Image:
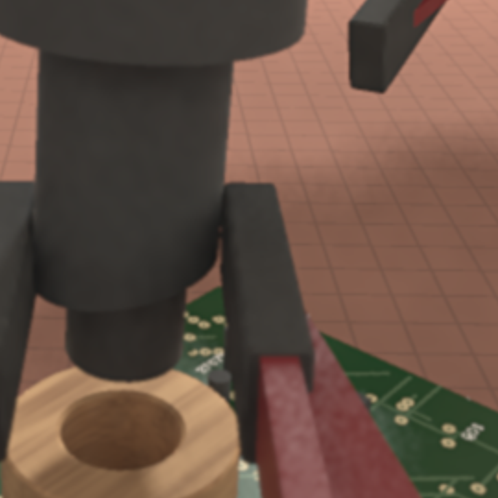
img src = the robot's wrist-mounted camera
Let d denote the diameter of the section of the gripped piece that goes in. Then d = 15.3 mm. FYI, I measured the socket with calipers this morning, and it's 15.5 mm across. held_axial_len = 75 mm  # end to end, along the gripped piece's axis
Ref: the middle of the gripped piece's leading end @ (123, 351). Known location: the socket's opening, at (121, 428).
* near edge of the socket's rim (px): (120, 467)
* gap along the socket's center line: 8.1 mm
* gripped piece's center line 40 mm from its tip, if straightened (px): (128, 56)
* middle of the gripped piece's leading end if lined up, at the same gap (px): (122, 373)
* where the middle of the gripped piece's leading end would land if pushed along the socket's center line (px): (122, 404)
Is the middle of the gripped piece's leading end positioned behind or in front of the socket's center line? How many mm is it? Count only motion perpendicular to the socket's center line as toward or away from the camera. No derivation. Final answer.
behind, 5.0 mm
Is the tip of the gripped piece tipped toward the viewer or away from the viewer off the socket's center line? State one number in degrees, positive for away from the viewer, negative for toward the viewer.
-1
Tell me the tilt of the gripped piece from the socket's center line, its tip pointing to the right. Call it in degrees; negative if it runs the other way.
-2
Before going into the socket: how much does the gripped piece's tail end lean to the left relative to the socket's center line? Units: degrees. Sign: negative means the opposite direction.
-2
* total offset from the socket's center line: 5.0 mm
